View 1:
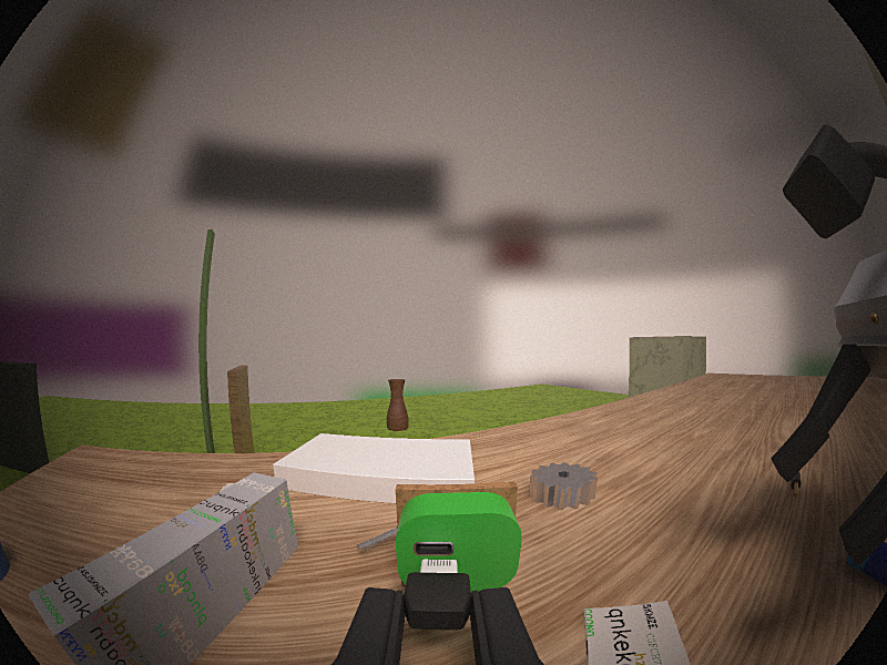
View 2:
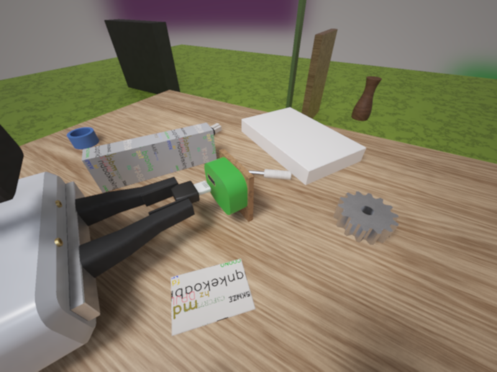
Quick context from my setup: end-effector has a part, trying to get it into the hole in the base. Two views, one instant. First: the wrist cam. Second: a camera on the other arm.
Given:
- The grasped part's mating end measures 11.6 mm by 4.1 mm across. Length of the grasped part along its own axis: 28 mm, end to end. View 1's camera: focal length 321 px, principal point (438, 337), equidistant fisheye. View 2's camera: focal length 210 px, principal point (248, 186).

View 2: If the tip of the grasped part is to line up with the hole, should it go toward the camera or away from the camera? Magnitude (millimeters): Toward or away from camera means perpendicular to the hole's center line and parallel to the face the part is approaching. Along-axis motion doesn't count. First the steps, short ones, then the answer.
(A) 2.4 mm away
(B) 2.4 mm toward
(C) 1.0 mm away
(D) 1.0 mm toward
View 2: leading end at (208, 186), hole at (211, 179)
View 1: leading end at (439, 563), hole at (433, 548)
Let g be the gap along the axis, d the offset away from view 2's camera, and s the offset downward in view 2
s ≈ 3.8 mm
In view 2 it looks 4.5 mm out along the axis: 0.96 g + 0.28 d = 4.5
In view 1 it looks 1.9 mm across the axis (right is positive): -0.73 d + 0.69 s = 1.9
Solving: g = 4.4 mm, d = 1.0 mm
=> D
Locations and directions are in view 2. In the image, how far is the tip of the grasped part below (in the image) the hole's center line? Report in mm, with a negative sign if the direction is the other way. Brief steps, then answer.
Leading end at (208, 186), hole at (211, 179)
Gap along the axis ≈ 4.4 mm
Pushed straight in, it lands at (212, 184)
Its miss has a component of 4.5 px down in the image
Scale that way ≈ 1.2 px/mm
Offset = 4.5 / 1.2 = 3.8 mm
=> +3.8
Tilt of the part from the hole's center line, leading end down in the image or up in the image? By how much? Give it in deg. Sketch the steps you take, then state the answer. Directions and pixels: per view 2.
Leading end at (208, 186)
20 mm back along its center line: (184, 193)
If it were straight, that would be at (185, 195)
The difference has a component of 1.6 px up in the image
At about 1.26 px/mm, that's 1.6 / 1.26 = 1.3 mm
Its tail end leans asin(1.3 / 20) = 4° that way, so its leading end points down in the image
=> 4° down
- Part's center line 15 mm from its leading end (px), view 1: (438, 591)
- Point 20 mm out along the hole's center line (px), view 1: (433, 586)
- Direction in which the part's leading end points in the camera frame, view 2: [0.85, -0.31, 0.43]
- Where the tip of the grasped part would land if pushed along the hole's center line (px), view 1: (439, 556)
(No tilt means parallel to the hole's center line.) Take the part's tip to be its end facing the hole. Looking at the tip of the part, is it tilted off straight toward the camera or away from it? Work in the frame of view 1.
Away
